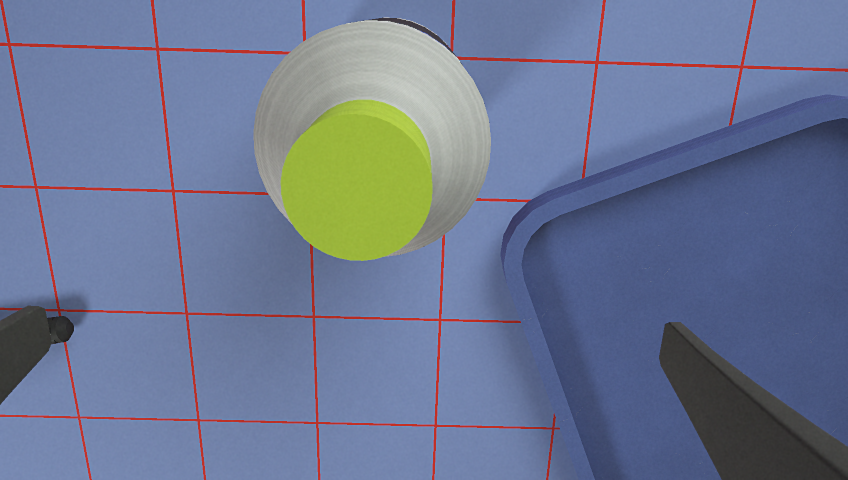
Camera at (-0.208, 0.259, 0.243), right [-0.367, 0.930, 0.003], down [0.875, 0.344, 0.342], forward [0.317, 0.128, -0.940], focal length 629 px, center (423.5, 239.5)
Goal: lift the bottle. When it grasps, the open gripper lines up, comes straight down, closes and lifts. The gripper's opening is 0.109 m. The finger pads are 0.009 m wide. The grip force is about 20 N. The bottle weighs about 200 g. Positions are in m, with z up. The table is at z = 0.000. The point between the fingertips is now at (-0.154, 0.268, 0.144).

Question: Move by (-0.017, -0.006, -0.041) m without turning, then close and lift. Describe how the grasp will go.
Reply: It's held firmly, and lifts cleanly.
